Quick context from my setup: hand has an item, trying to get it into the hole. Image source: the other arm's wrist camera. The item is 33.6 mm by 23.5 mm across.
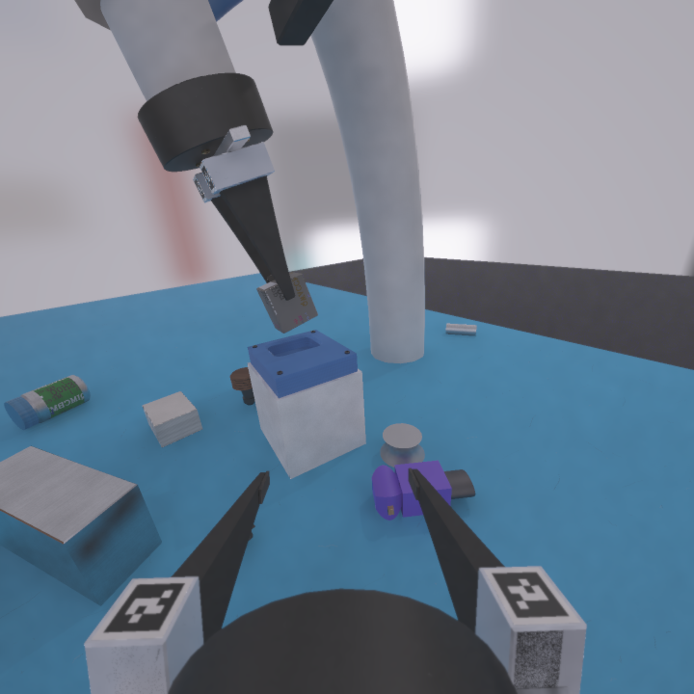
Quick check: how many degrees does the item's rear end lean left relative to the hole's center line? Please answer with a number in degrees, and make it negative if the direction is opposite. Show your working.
Leading end at (296, 321)
10 mm back along its center line: (291, 311)
If it were straight, that would be at (295, 310)
The difference has a component of 3.2 px left
At about 1.22 px/mm, that's 3.2 / 1.22 = 2.6 mm
Its rear end leans asin(2.6 / 10) = 15° that way, so its leading end points right
Answer: 15
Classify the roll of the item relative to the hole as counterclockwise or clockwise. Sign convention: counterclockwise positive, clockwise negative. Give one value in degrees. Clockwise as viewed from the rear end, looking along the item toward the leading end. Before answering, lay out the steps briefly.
Across its leading end, its midline runs from (279, 331) to (313, 312)
Matched to the hole, that would run from (279, 331) to (313, 312)
So it's rolled about 0°
Answer: 0
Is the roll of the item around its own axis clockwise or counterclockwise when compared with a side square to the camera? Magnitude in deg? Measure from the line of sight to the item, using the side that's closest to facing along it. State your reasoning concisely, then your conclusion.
Across its leading end, its midline runs from (279, 331) to (313, 312)
Square to the camera, that would run from (277, 329) to (314, 313)
So it's rolled about 15° counterclockwise
Answer: Counterclockwise, 15°
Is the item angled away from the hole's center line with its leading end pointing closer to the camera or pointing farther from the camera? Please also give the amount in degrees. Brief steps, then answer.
If it were straight, the item would be seen about 73° from end-on
It's seen about 71° from end-on
Its rear end leans 73 - 71 = 2° closer to the camera, so its leading end points farther from the camera
Answer: Farther, 2°
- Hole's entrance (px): (293, 344)
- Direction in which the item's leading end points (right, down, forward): [0.32, 0.84, 0.44]
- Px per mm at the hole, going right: 1.1
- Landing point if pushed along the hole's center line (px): (299, 346)
